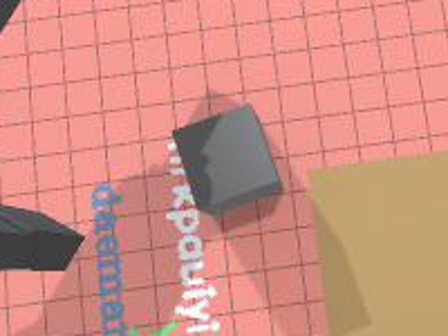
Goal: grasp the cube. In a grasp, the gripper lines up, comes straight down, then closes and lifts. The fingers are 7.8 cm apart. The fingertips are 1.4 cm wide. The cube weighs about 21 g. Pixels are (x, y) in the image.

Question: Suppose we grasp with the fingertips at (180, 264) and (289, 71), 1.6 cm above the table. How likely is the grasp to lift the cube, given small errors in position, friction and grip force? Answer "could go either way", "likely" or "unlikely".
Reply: likely
